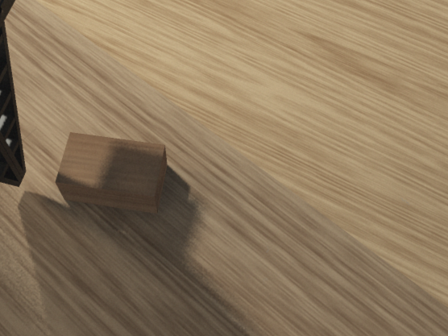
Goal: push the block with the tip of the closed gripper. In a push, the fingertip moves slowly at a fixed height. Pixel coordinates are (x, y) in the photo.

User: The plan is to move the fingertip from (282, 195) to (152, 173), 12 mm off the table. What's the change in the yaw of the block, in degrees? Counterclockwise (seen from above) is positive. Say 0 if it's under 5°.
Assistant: 0
